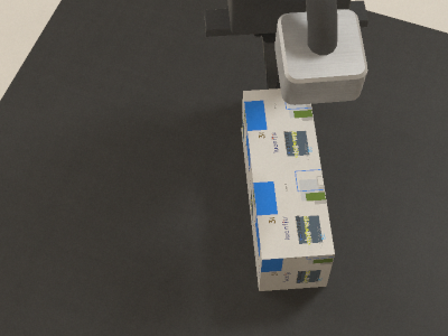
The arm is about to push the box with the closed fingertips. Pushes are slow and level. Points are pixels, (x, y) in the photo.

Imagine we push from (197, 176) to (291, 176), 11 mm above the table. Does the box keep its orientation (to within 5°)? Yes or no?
No
